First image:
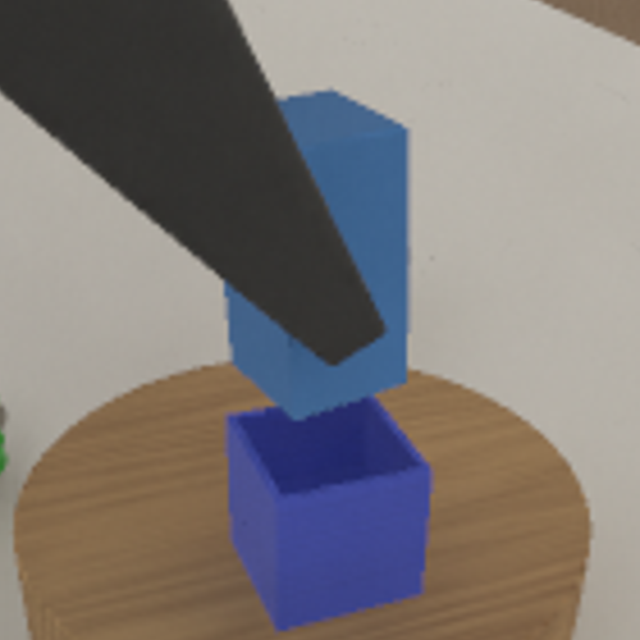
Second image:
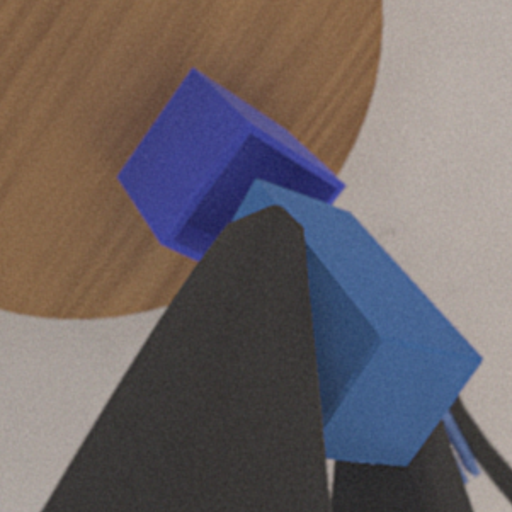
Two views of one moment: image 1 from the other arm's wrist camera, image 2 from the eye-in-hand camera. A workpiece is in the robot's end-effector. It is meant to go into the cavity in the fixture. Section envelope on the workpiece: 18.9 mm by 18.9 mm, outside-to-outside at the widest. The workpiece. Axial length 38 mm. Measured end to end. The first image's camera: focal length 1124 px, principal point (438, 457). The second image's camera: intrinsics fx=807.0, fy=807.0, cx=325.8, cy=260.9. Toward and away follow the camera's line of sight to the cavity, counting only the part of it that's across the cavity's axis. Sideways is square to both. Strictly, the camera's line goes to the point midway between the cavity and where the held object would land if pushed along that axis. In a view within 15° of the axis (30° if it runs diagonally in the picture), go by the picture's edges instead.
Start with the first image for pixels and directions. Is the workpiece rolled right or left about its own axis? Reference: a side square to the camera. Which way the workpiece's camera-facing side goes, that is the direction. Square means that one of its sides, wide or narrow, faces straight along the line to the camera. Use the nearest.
right
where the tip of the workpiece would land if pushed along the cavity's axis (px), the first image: (317, 435)
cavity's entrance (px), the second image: (258, 213)

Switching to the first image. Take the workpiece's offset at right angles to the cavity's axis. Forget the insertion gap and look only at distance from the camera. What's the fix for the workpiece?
Move it toward the camera.

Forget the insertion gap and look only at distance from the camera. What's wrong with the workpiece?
Too far from the camera.

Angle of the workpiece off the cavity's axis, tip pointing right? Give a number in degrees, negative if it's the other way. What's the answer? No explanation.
3

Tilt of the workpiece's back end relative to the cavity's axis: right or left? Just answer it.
left
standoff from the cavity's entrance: 10.6 mm
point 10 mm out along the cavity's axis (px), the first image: (327, 385)
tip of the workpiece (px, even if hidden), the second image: (274, 244)

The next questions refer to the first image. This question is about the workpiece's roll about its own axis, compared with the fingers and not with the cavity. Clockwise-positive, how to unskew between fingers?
+21°
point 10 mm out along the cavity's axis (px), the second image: (284, 243)
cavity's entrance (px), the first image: (326, 441)

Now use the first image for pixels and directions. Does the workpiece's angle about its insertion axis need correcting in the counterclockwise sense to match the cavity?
No.

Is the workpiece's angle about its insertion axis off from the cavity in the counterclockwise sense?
Yes.
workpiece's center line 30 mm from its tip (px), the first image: (310, 179)
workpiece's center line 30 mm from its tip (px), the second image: (364, 366)
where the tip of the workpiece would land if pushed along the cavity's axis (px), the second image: (247, 212)
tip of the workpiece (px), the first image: (318, 375)
